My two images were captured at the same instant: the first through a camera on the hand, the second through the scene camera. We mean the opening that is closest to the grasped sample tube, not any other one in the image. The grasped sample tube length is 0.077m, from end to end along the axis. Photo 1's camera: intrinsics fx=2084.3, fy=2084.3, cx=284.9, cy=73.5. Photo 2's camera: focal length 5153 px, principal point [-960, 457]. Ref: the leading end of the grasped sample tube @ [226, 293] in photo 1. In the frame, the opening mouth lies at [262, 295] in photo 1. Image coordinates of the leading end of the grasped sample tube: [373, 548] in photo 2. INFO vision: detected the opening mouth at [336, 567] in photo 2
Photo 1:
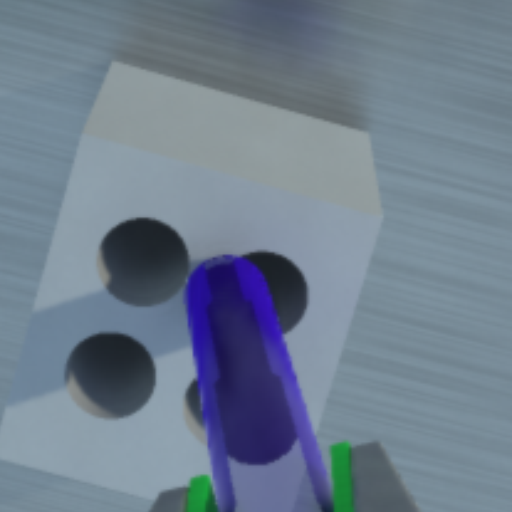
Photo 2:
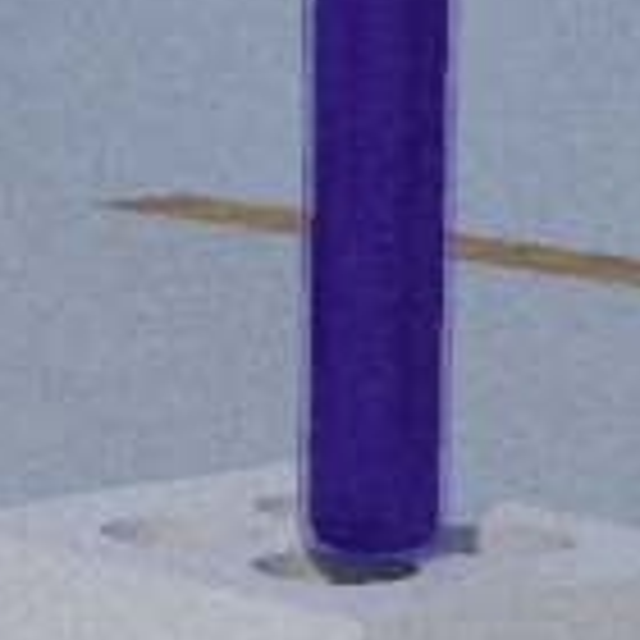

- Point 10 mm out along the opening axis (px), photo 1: [261, 324]

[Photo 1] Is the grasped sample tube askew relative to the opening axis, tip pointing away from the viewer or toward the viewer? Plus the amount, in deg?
Away, 2°

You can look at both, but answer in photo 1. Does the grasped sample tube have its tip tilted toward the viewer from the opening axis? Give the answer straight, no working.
No
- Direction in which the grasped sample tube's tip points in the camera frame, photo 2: [0.06, 0.96, 0.27]
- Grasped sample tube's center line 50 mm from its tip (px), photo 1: [262, 449]
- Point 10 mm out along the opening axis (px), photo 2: [340, 410]

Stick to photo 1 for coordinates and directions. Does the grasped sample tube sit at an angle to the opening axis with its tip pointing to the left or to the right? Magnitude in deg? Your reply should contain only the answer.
Left, 5°

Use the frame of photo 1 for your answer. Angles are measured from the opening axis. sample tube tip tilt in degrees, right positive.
-5
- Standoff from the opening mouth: 0.6 mm
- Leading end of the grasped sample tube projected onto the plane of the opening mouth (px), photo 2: [372, 557]
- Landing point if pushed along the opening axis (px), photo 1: [226, 292]
